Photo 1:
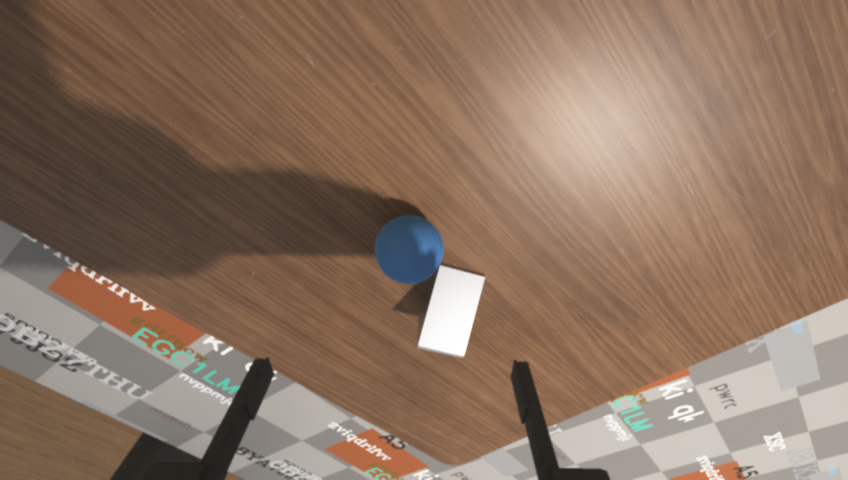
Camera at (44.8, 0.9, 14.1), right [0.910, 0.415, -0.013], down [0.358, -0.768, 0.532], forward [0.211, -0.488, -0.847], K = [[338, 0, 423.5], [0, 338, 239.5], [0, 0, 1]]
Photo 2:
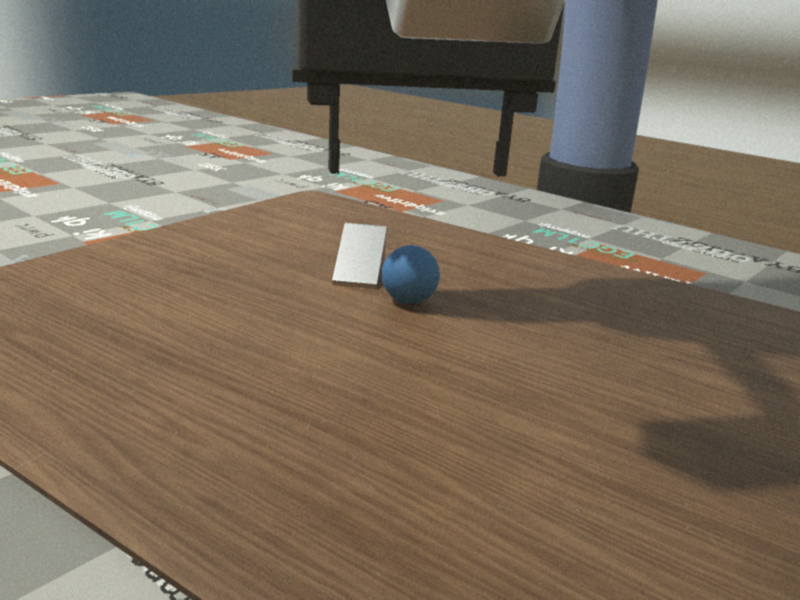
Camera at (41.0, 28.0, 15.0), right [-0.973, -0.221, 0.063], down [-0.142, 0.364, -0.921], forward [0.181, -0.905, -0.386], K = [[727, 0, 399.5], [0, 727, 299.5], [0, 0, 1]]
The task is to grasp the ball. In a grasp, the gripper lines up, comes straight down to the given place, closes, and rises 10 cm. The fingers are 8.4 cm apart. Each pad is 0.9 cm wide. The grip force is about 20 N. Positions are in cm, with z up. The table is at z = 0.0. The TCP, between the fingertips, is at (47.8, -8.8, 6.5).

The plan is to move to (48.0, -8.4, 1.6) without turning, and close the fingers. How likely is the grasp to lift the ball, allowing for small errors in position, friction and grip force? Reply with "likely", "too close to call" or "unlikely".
too close to call

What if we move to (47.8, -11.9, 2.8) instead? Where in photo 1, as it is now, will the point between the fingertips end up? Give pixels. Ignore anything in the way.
(375, 340)

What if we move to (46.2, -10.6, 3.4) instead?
(349, 319)

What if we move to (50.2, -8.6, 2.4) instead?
(449, 303)

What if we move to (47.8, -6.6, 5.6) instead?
(417, 306)

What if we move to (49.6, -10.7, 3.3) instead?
(418, 341)

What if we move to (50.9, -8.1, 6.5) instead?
(478, 380)
